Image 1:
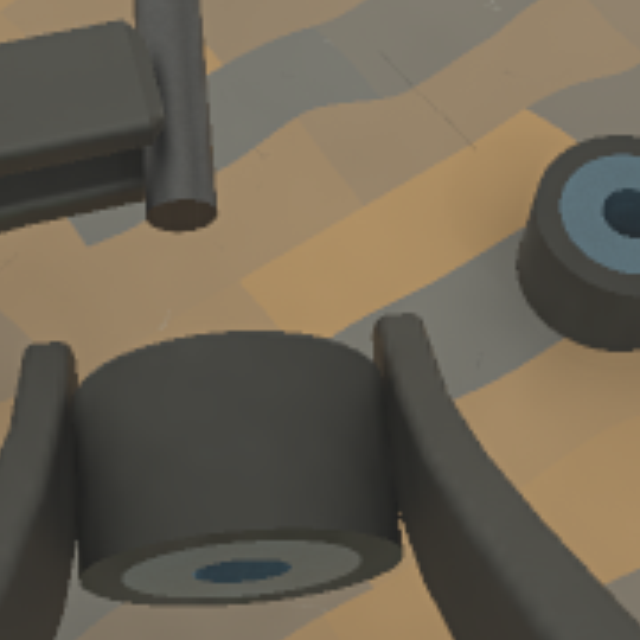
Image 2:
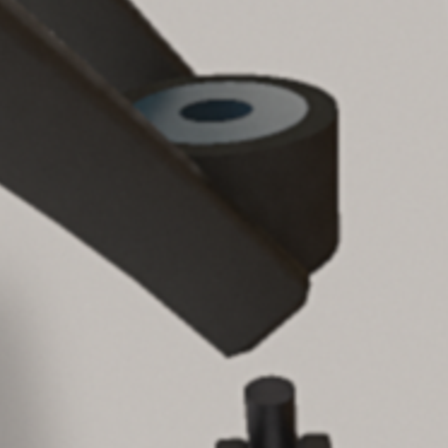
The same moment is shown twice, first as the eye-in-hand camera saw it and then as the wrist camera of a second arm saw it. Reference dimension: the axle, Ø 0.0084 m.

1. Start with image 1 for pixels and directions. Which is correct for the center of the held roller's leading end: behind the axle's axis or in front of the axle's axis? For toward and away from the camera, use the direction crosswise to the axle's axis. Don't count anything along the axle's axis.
in front

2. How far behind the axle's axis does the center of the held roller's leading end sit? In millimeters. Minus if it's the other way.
-4.7
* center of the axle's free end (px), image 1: (181, 216)
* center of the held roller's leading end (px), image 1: (227, 386)
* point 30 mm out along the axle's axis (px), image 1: (199, 465)
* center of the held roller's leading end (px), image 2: (227, 246)
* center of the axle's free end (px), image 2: (269, 389)
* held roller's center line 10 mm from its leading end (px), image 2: (222, 180)
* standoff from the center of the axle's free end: 23.0 mm
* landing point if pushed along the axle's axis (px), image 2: (239, 379)
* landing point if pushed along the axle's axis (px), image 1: (212, 195)
